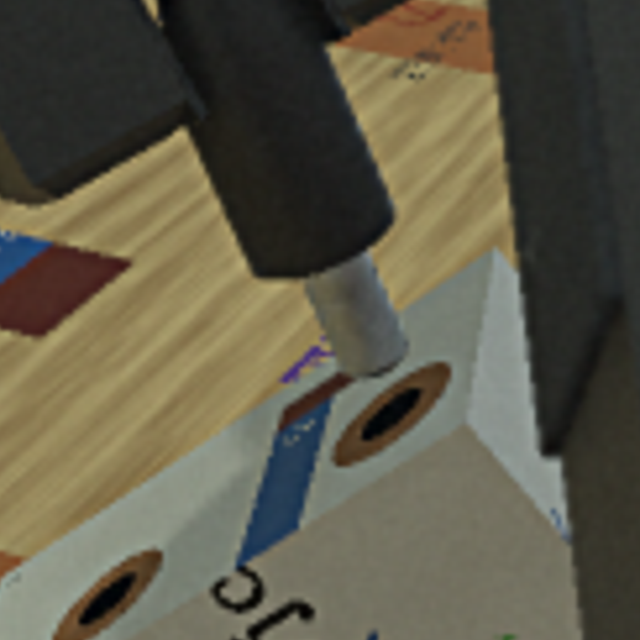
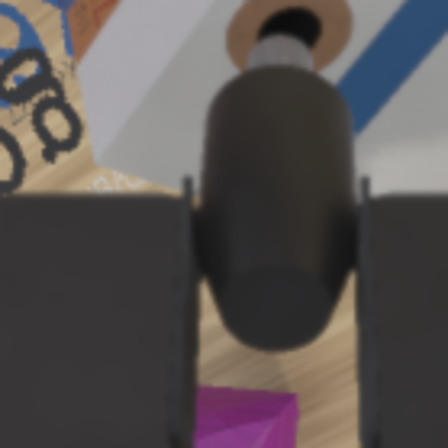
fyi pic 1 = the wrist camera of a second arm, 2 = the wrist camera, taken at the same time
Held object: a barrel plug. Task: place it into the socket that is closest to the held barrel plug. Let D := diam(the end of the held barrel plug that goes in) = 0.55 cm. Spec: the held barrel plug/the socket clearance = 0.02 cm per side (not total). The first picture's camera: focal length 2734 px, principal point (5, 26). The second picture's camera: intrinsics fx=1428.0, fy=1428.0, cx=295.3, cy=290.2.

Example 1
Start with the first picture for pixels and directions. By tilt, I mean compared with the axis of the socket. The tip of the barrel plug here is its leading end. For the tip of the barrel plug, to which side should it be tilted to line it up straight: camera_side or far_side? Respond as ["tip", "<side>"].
["tip", "camera_side"]
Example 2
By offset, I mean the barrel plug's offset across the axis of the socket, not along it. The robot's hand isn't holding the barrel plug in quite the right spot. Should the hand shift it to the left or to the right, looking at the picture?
It should shift it to the left.
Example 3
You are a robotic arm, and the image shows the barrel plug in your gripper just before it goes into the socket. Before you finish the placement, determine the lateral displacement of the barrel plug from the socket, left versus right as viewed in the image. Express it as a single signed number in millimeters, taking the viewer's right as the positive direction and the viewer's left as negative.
+1.6 mm
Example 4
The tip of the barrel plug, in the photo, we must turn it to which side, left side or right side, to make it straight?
right
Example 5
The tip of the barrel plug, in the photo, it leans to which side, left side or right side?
left
